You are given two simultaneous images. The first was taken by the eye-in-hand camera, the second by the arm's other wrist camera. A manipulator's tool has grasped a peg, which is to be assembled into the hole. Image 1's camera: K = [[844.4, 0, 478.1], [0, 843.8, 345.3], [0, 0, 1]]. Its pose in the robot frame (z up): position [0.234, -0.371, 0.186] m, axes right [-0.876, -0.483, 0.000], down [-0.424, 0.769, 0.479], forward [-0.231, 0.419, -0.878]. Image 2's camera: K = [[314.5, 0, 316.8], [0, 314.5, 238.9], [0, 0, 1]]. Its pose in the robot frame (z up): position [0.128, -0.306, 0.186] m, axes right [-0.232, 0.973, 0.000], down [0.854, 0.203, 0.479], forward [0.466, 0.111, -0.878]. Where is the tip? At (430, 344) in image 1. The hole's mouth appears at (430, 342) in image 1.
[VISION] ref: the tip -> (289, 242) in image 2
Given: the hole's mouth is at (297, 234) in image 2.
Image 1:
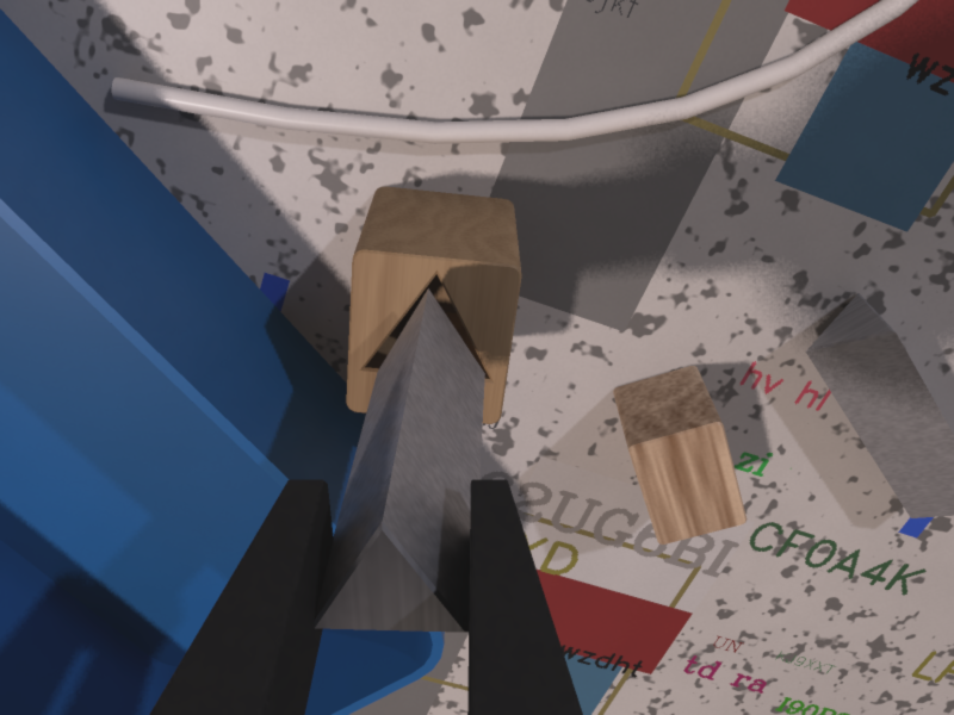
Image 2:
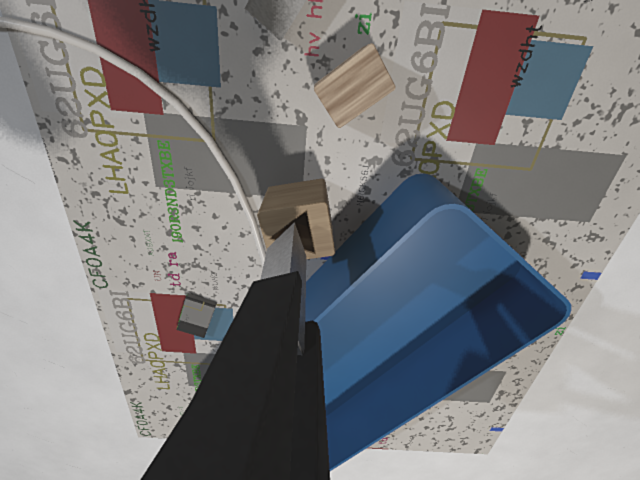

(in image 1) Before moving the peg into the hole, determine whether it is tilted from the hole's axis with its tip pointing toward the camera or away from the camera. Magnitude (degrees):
Toward, 1°
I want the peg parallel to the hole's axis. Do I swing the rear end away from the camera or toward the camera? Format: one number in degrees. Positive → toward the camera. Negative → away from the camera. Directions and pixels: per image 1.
1
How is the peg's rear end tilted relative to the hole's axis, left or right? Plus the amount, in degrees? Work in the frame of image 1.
Left, 2°
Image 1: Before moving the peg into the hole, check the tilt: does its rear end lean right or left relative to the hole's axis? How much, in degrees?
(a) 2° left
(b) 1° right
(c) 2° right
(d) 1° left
a
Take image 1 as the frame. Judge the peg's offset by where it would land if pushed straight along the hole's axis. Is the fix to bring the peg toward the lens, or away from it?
Away from the lens, 3.5 mm.
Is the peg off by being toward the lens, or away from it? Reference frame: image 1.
Toward the lens, 3.5 mm.
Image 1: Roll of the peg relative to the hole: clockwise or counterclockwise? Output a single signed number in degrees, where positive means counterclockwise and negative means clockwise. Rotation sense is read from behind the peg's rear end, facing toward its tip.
6
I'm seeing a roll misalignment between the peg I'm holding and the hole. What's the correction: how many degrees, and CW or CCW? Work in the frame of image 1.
6° CW
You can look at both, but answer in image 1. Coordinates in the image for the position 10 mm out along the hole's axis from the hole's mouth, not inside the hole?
(427, 368)
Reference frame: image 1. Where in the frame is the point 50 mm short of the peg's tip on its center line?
(399, 525)
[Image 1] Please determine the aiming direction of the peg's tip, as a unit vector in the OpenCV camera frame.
[0.03, -0.49, 0.87]
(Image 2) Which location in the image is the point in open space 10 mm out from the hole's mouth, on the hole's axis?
(296, 244)
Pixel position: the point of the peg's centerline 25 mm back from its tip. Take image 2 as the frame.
(286, 271)
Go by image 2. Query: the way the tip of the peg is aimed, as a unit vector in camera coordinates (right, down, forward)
[-0.02, -0.50, 0.86]
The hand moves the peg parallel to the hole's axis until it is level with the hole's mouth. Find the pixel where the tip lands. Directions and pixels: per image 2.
(290, 235)
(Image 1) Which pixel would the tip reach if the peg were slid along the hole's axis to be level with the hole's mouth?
(432, 327)
